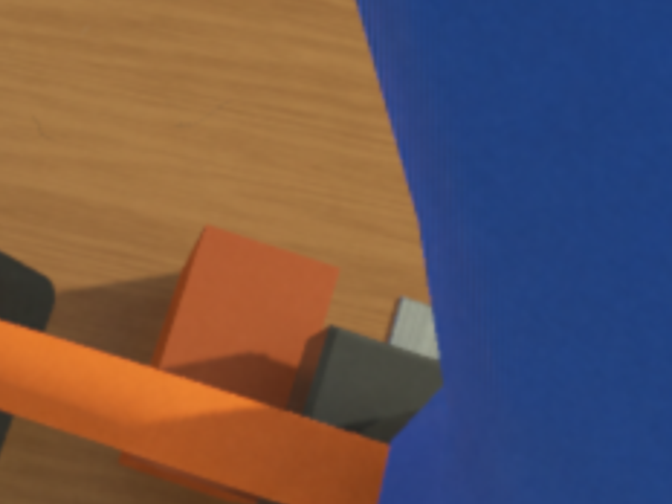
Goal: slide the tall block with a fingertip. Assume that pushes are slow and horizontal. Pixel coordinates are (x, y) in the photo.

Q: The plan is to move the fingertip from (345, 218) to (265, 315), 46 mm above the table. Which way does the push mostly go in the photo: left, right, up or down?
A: down

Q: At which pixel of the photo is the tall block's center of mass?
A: (219, 374)

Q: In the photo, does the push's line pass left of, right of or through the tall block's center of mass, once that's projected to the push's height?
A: Through it

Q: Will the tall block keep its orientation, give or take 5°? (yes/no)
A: yes
